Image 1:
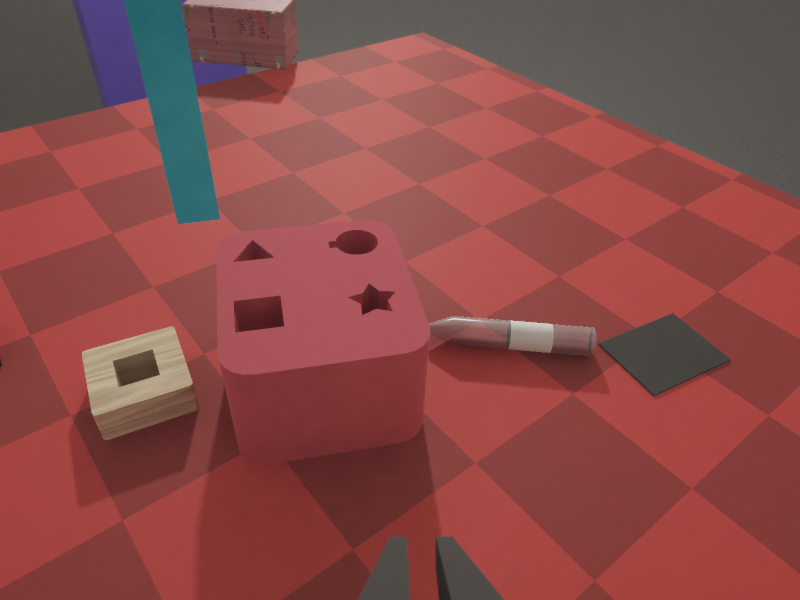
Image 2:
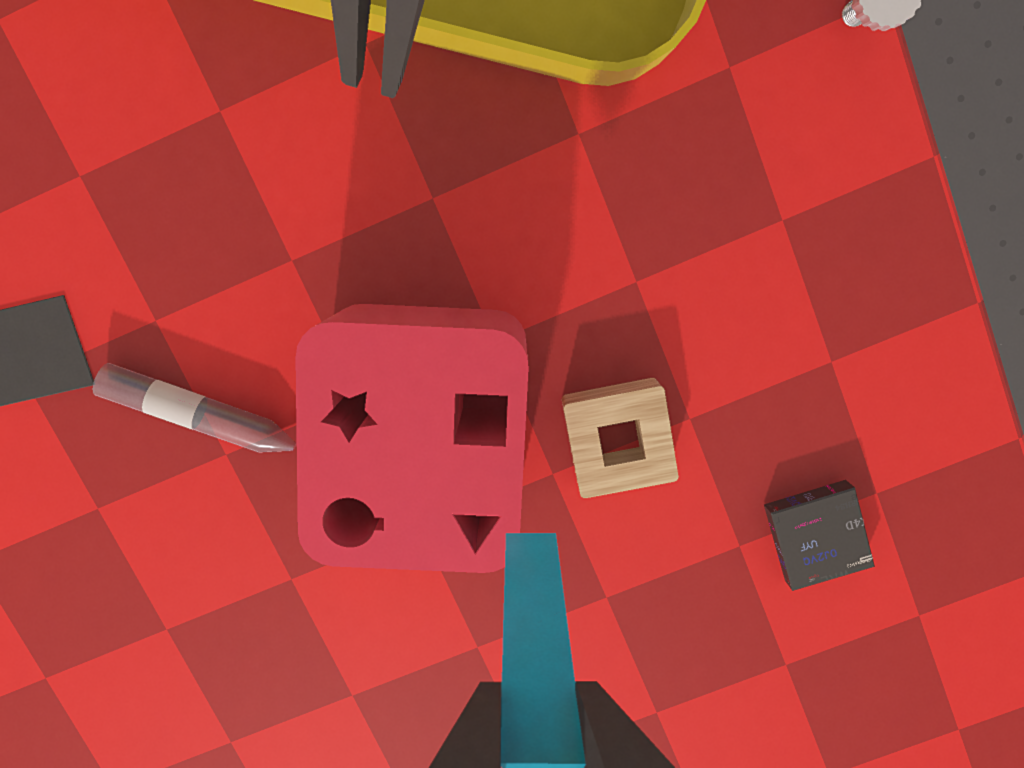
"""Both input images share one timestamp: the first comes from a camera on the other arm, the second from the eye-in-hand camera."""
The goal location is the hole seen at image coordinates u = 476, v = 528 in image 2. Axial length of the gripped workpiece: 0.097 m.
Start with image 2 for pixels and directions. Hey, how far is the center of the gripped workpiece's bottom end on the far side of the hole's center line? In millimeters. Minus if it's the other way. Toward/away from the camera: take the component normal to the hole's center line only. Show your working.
Image 2: leading end at (530, 546), hole at (476, 528)
Image 1: leading end at (198, 215), hole at (253, 252)
Let g be the gap along the axis, d the offset away from image 2's camera, and s the offset to the right in image 2
s ≈ 16.3 mm
In image 2 it looks 3.3 mm out along the axis: 0.39 g + 0.92 d - 0.08 s = 3.3
In image 1 it looks 15.2 mm out along the axis: 0.81 g + 0.59 d + 0.02 s = 15.2
Solving: g = 21.3 mm, d = -4.0 mm
Final answer: -4.0
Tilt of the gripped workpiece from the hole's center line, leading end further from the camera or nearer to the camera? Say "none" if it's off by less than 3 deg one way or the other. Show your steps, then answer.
If it were straight, the gripped workpiece would be seen about 24° from end-on
It's seen about 24° from end-on
Its tail end leans 24 - 24 = 0°
Final answer: none
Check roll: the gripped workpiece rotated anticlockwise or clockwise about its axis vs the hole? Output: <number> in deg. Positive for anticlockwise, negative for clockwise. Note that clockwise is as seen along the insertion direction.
3
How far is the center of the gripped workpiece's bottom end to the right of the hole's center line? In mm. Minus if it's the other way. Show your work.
Leading end at (530, 546), hole at (476, 528)
Gap along the axis ≈ 21.4 mm
Pushed straight in, it lands at (529, 518)
Its miss has a component of 52.6 px to the right
Scale that way ≈ 3.22 px/mm
Offset = 52.6 / 3.22 = 16.3 mm
Final answer: 16.3
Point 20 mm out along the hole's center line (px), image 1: (246, 207)
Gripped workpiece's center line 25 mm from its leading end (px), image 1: (185, 150)
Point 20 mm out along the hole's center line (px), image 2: (473, 555)
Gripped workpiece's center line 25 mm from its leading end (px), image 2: (532, 586)
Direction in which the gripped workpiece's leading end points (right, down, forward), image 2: [0.00, -0.21, 0.98]
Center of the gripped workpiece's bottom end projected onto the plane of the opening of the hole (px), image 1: (209, 264)
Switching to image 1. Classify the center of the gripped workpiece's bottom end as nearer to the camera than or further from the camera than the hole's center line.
Nearer
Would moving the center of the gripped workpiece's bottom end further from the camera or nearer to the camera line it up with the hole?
Further
